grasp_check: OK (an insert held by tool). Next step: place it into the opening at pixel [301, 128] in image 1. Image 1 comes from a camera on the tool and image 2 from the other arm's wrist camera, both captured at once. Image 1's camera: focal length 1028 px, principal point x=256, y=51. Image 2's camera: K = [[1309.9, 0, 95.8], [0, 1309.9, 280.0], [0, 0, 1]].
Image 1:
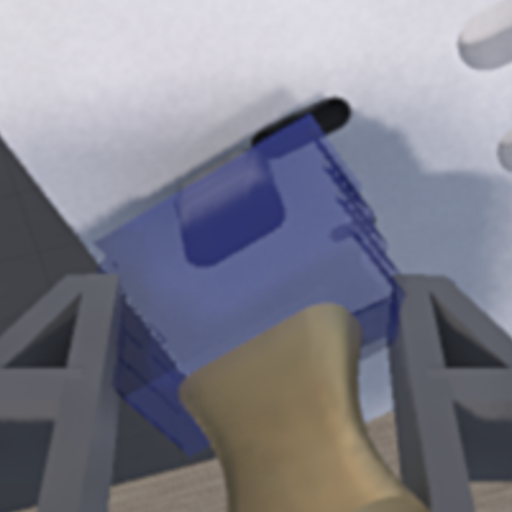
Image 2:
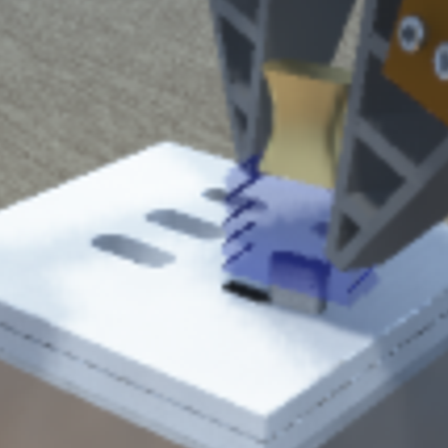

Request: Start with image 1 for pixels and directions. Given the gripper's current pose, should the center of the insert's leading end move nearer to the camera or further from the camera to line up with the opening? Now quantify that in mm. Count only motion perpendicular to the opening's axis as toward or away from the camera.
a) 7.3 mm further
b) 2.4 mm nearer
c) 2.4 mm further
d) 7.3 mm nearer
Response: b
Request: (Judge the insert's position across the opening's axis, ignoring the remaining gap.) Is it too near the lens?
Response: No
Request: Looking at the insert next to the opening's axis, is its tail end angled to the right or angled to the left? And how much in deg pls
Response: 0°
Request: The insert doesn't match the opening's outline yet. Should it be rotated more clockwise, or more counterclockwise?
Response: It should be rotated more clockwise.
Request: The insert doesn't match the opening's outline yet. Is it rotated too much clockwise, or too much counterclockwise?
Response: It's rotated too much counterclockwise.
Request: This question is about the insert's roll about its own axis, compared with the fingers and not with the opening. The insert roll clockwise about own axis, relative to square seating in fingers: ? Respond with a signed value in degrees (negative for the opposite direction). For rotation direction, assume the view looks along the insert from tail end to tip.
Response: -30
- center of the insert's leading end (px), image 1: x=220, y=179
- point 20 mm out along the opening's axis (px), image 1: x=355, y=265
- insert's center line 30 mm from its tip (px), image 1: x=285, y=417
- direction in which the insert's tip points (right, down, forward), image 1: [-0.20, -0.53, 0.82]
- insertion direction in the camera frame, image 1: [-0.20, -0.53, 0.82]
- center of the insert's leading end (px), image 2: x=297, y=304
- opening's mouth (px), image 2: x=248, y=292
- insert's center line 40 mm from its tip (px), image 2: x=311, y=84
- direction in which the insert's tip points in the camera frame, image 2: [0.01, 0.90, 0.45]
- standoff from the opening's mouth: 0.7 mm
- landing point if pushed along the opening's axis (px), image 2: x=297, y=307
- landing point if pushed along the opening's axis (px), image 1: x=219, y=175
